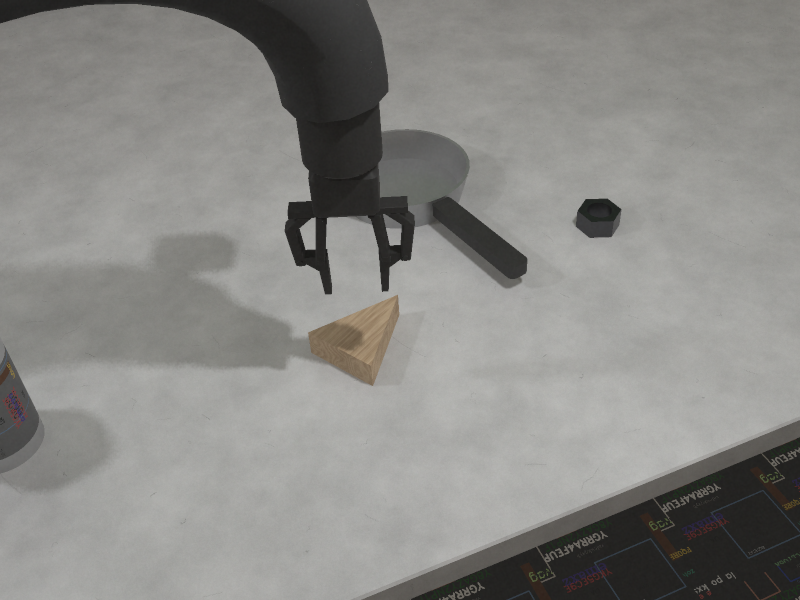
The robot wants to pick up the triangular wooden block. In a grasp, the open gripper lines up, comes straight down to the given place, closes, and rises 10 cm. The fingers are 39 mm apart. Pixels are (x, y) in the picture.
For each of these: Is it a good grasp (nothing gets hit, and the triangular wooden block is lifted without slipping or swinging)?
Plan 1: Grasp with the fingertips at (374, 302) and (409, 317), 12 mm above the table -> Yes
